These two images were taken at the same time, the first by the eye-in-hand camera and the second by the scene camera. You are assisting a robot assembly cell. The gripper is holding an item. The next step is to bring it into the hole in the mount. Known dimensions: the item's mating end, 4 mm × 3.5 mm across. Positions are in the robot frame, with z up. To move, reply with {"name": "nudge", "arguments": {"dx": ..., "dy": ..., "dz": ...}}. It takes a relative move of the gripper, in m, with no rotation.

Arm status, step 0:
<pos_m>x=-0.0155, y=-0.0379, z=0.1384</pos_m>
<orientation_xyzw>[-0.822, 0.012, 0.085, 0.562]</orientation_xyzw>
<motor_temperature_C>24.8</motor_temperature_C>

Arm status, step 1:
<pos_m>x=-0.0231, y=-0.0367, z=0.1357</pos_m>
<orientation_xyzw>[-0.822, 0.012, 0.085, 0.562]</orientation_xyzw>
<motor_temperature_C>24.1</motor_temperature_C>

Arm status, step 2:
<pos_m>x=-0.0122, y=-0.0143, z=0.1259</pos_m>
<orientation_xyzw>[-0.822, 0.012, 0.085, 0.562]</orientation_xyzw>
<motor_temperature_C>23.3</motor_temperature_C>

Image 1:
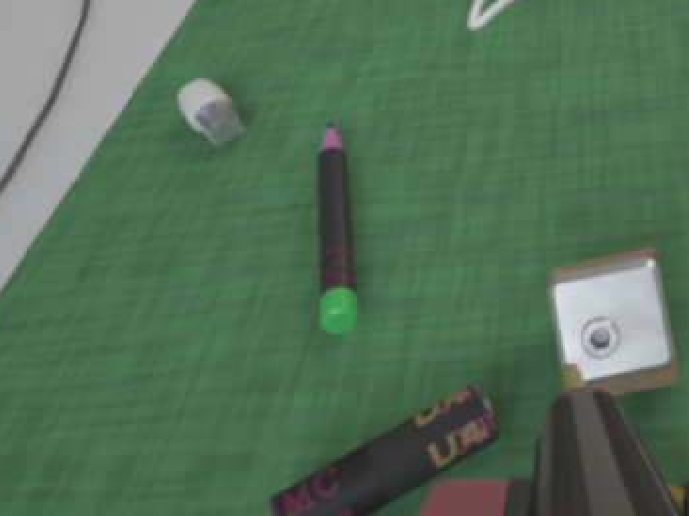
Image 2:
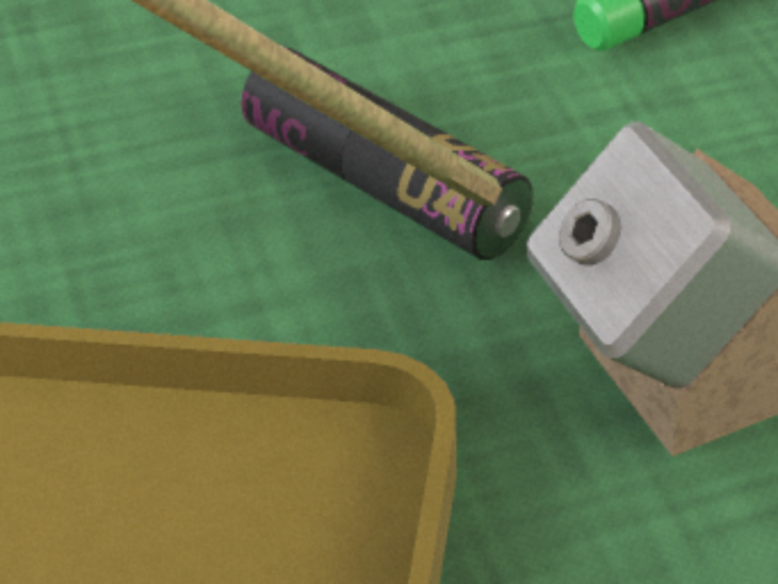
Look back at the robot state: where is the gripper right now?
x=-0.0122, y=-0.0143, z=0.1259
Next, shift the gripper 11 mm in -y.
{"name": "nudge", "arguments": {"dx": 0.0000, "dy": -0.0110, "dz": 0.0000}}
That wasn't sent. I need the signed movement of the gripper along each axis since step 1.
x=0.0109, y=0.0224, z=-0.0098
